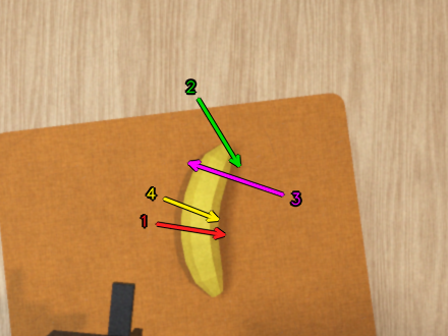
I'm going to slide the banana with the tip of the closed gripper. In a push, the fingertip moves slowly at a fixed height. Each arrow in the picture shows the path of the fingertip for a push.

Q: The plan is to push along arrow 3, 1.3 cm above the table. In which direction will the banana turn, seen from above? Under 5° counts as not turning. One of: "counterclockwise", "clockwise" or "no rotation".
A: counterclockwise
